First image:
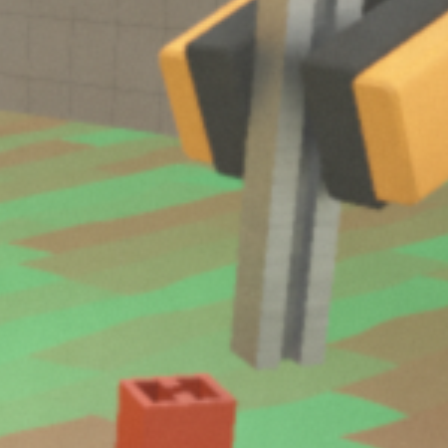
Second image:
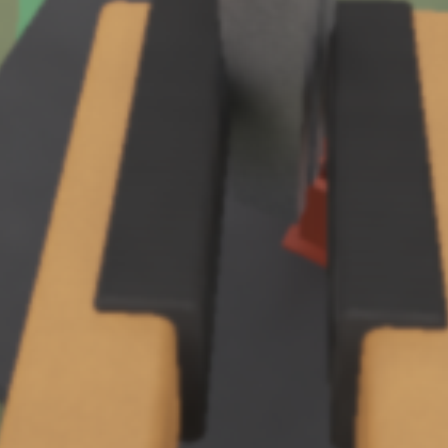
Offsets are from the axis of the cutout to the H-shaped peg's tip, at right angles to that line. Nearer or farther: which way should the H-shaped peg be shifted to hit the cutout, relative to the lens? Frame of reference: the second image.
Farther
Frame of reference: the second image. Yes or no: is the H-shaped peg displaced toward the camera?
Yes
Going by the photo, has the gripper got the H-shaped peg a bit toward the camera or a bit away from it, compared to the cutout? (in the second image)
A bit toward the camera, 7 mm.
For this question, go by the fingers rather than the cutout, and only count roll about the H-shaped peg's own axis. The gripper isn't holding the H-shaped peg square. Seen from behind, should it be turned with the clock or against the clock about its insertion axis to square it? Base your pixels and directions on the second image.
It should be turned against the clock.
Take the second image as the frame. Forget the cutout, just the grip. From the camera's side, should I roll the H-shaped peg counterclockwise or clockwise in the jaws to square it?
counterclockwise
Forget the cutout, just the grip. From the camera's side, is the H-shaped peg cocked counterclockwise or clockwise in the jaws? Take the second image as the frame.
clockwise
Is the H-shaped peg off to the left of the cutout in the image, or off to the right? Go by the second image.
It's off to the left.
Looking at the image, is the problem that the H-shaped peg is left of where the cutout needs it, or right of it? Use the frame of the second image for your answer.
It's left of it.
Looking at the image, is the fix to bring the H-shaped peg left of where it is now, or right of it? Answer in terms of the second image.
The fix is to bring it right.
